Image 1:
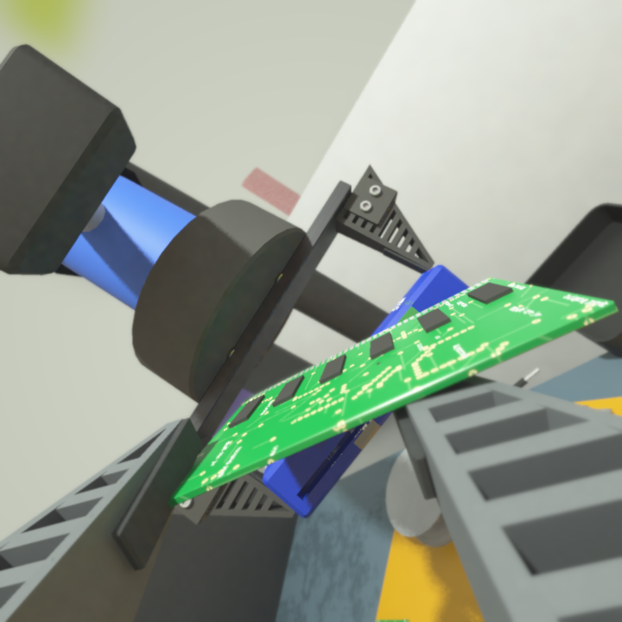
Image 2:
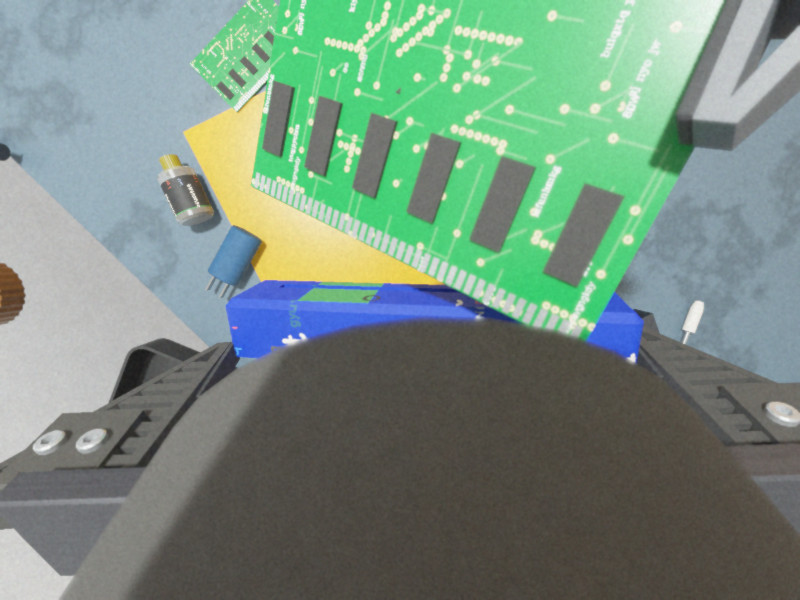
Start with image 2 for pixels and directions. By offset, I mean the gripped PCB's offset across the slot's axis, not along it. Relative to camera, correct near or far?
Far
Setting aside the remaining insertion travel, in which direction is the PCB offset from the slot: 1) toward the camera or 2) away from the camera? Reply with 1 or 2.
1
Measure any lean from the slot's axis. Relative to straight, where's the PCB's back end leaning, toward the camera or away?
It's leaning toward the camera.
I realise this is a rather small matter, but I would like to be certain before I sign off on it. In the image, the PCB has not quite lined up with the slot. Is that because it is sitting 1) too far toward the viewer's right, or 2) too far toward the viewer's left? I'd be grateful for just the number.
2
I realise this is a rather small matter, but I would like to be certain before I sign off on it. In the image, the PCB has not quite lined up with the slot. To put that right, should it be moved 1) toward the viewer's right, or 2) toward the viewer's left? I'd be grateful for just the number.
1
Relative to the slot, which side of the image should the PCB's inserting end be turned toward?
Right
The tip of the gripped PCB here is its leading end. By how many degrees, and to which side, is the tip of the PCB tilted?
19° to the left
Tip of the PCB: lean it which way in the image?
Right
